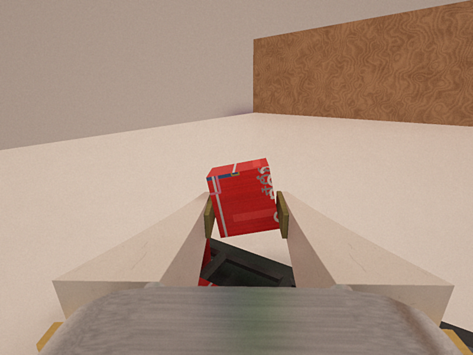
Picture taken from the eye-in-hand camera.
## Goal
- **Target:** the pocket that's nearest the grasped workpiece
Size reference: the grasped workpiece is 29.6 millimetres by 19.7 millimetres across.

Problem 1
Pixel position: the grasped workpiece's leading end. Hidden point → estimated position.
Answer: (249, 224)
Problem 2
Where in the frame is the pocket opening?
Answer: (240, 279)
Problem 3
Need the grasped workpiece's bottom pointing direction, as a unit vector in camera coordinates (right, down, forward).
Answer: [0.20, 0.95, 0.24]
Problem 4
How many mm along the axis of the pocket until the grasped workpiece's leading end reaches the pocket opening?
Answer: 29.9 mm
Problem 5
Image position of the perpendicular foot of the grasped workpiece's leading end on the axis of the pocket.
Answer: (239, 232)
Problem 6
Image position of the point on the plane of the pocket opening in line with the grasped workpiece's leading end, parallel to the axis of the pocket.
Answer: (249, 269)
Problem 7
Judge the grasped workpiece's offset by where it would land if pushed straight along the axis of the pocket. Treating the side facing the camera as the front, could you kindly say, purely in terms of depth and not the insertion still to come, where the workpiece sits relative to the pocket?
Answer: Behind it
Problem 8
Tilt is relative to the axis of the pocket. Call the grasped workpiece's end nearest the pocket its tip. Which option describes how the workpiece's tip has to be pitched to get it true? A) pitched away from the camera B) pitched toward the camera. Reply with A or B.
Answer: A
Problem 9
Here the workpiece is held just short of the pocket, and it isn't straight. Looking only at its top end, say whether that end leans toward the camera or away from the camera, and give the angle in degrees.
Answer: Away from the camera, 6°
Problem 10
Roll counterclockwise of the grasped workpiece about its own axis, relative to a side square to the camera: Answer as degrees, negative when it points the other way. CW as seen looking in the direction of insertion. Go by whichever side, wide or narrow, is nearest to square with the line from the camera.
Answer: -5
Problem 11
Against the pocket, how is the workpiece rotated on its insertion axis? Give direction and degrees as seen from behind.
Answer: Anticlockwise 28°
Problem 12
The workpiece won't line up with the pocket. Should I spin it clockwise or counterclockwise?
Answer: Spin it 28° clockwise.
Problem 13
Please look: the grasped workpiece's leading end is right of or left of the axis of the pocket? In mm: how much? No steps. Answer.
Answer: 5.2 mm right
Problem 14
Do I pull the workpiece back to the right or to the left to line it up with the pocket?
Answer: left
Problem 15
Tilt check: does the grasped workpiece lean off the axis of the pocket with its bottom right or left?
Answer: right
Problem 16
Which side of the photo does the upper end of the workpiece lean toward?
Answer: The left.
